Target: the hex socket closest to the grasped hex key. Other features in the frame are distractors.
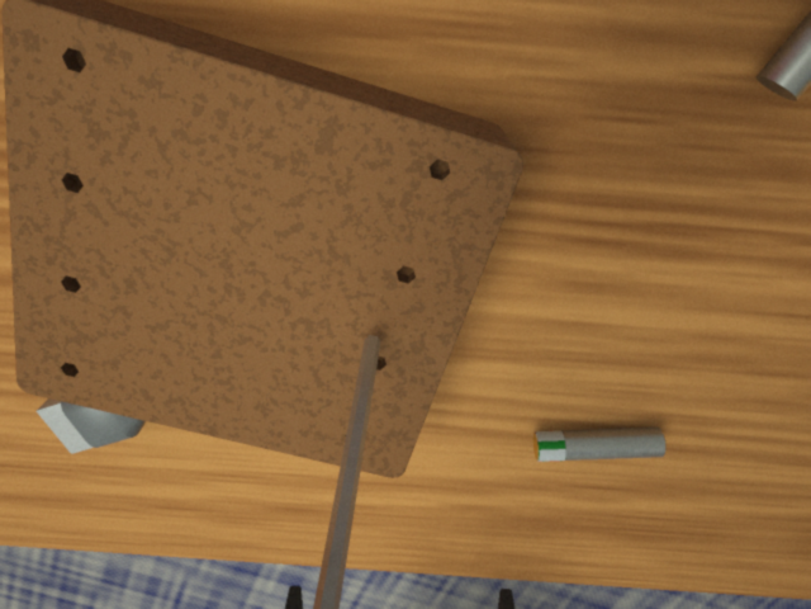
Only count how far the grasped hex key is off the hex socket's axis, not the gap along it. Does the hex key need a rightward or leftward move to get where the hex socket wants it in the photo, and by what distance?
Rightward, 2 mm

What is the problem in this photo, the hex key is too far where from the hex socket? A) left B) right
A

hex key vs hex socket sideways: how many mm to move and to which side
2 mm, right

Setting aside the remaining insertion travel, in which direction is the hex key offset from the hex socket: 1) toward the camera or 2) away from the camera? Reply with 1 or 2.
1

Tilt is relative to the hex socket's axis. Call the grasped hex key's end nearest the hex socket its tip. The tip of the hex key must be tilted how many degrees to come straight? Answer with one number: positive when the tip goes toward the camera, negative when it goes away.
-9.5°

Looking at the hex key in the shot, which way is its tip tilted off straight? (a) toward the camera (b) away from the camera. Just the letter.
a
